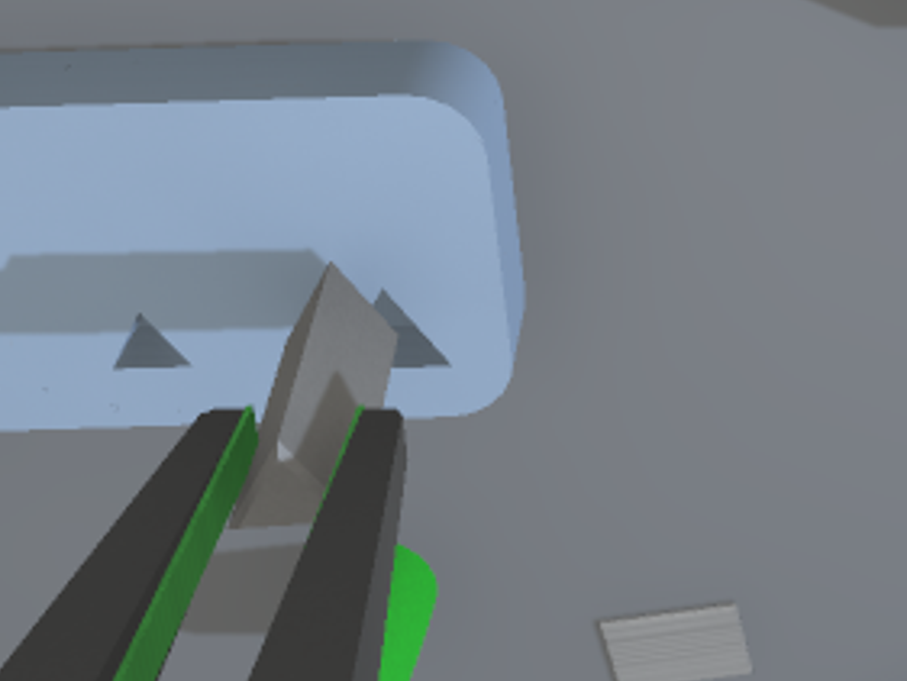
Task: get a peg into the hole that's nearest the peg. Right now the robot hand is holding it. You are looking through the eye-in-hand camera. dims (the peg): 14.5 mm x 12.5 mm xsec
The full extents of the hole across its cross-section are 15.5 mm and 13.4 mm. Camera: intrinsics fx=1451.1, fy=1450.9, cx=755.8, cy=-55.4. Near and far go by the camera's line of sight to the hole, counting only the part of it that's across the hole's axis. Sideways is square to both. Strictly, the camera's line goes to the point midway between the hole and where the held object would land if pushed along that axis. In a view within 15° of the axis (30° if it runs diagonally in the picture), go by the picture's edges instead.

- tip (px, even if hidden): (339, 308)
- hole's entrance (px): (391, 341)
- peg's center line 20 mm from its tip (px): (310, 416)
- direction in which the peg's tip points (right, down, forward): [-0.08, -0.42, 0.90]
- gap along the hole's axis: 1.5 mm
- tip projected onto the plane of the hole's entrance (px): (342, 300)
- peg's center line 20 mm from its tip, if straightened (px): (298, 417)
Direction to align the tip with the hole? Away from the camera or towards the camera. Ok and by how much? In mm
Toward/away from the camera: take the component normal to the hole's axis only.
4.4 mm away
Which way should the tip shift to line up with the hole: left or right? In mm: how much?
7.8 mm right
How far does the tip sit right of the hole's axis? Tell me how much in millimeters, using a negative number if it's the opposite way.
-7.8
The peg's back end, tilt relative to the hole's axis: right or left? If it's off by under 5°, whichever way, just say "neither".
neither
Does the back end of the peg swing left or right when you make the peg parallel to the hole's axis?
left
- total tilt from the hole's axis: 3.8°
